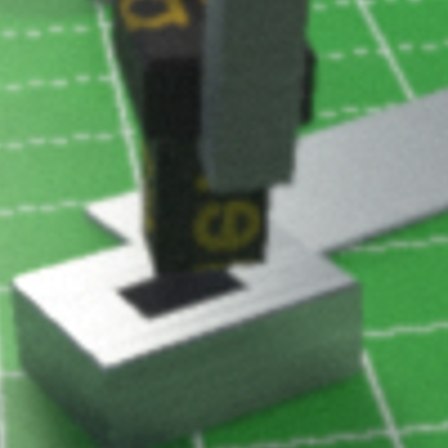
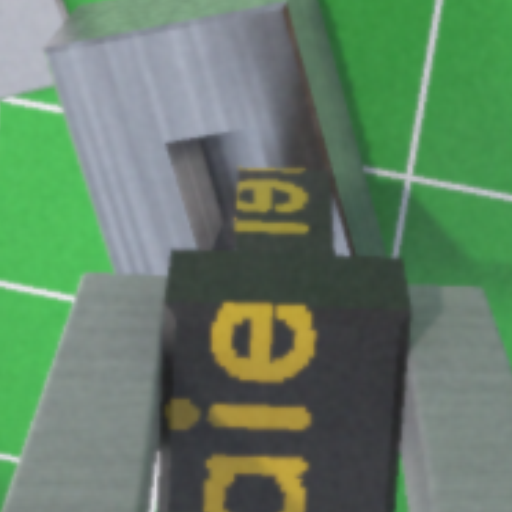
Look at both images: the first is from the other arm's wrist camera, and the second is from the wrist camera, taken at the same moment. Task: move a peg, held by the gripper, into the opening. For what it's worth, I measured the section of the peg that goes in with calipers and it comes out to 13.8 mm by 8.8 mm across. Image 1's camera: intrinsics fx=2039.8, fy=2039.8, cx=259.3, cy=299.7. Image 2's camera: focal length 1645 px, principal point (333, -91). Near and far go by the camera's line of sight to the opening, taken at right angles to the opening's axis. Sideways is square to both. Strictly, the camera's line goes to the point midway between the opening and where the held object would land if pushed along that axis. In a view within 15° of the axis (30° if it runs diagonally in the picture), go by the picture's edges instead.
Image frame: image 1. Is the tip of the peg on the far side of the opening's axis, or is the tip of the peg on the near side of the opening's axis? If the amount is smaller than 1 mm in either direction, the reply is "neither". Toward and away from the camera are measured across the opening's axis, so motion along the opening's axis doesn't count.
Near side
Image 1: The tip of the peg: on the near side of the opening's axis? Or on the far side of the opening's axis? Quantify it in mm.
Near side, 6.5 mm
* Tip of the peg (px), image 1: (202, 252)
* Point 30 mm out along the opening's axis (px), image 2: (157, 356)
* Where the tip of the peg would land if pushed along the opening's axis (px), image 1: (206, 312)
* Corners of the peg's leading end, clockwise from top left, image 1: (147, 239), (245, 229), (258, 265), (159, 275)
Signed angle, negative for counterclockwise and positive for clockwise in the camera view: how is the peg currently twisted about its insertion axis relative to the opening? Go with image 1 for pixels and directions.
17.8°
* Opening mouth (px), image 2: (228, 199)
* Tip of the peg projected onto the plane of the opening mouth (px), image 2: (294, 191)
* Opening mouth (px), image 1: (180, 289)
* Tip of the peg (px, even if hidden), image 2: (280, 230)
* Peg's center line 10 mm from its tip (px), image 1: (205, 185)
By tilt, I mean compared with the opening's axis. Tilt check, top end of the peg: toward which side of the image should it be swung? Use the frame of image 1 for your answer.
Left
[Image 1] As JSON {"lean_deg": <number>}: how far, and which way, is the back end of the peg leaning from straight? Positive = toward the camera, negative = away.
{"lean_deg": 9.7}
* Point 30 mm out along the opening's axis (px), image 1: (166, 70)
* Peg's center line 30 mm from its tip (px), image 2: (281, 394)
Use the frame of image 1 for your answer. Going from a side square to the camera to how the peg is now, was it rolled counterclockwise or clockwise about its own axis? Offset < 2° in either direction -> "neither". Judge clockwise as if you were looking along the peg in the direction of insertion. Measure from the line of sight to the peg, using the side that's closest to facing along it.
Counterclockwise
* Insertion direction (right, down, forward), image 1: [0.04, 0.87, 0.49]
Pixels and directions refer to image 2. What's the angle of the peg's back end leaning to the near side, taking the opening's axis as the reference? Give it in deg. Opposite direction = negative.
5.9
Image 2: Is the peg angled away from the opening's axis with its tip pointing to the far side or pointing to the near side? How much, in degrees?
Far side, 5.9°
